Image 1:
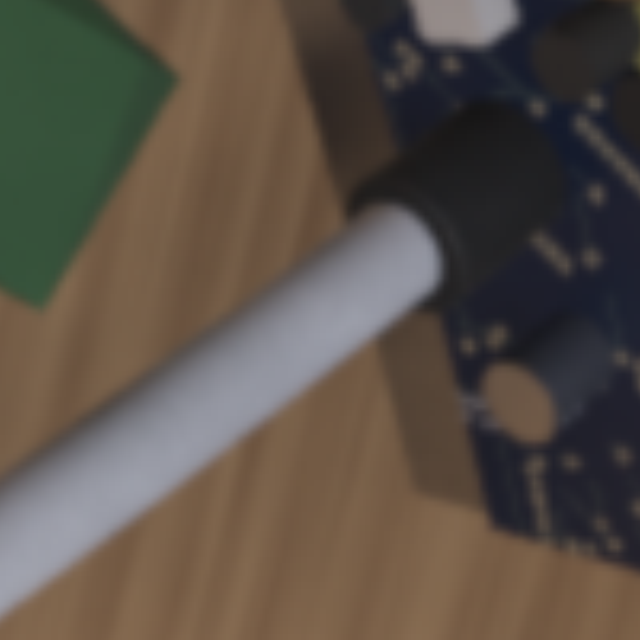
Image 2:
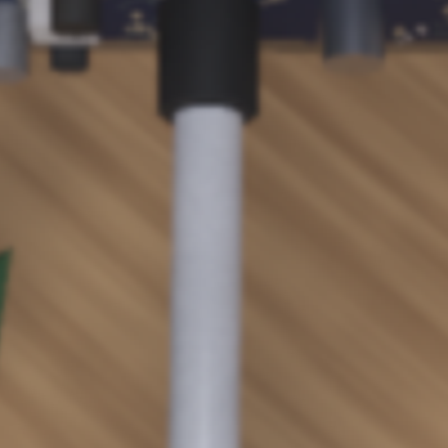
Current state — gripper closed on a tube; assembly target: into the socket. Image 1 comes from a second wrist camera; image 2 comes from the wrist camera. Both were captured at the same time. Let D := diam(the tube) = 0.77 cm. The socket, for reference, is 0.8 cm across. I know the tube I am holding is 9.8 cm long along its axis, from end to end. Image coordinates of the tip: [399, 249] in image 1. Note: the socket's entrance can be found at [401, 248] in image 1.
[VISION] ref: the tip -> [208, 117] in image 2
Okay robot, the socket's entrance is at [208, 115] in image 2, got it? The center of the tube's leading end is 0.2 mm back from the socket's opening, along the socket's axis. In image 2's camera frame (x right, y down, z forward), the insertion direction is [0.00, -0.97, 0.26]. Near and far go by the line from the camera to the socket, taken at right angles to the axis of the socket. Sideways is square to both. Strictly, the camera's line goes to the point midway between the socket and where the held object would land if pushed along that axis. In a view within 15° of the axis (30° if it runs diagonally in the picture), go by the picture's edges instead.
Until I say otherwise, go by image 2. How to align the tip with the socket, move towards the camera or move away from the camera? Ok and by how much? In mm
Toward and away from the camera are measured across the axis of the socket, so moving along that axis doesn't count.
Towards, 0.1 mm
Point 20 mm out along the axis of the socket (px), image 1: [221, 386]
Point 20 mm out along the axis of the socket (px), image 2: [207, 290]
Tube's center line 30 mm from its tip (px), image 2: [204, 382]
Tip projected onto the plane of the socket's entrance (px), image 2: [208, 116]
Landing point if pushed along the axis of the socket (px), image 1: [401, 247]
